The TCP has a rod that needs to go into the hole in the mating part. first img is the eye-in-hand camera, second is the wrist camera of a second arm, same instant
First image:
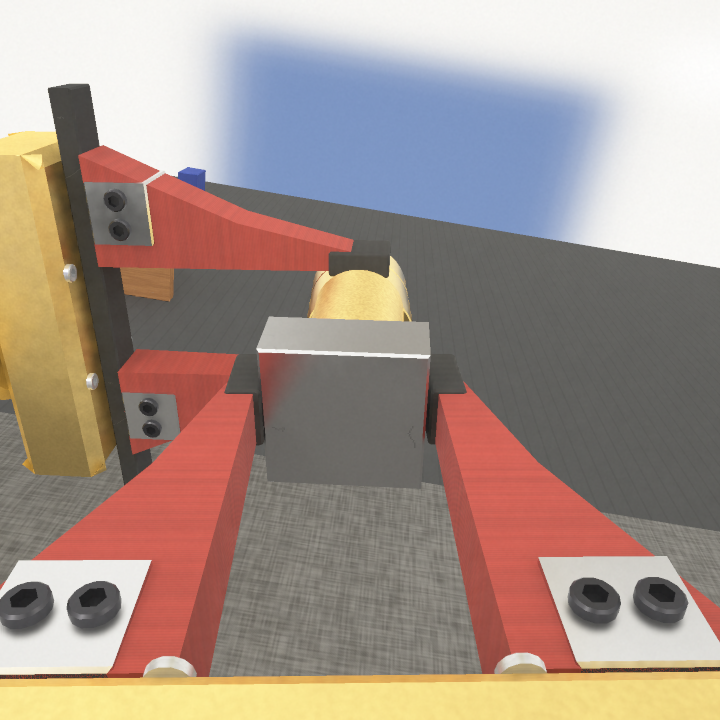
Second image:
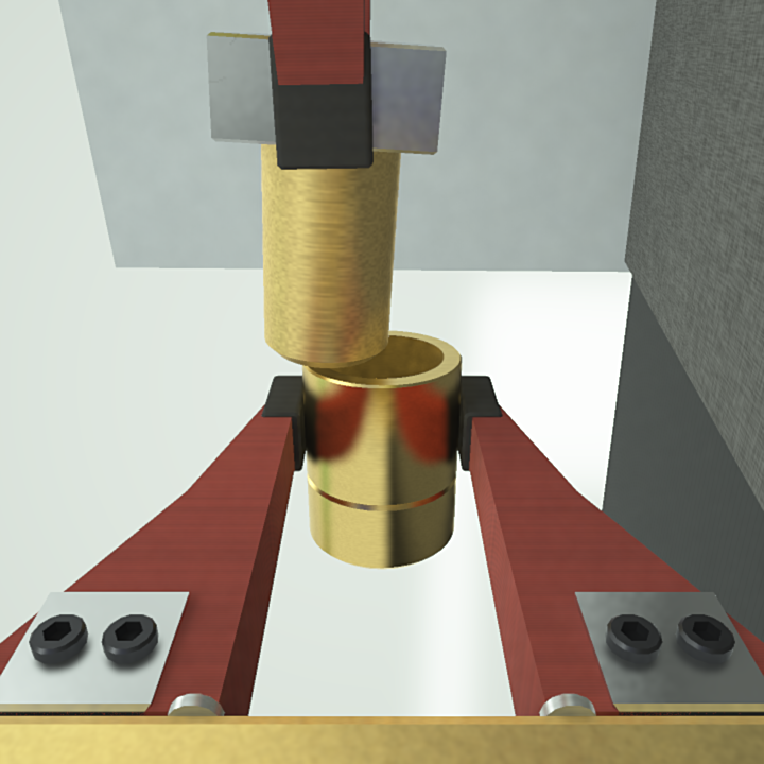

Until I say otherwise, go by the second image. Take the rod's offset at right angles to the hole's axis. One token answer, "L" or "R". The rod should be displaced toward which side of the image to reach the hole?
R

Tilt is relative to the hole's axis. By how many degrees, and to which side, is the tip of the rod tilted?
3° to the left

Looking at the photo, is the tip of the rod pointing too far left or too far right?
It's pointing too far left.

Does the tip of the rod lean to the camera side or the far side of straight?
It leans to the far side, by 4°.
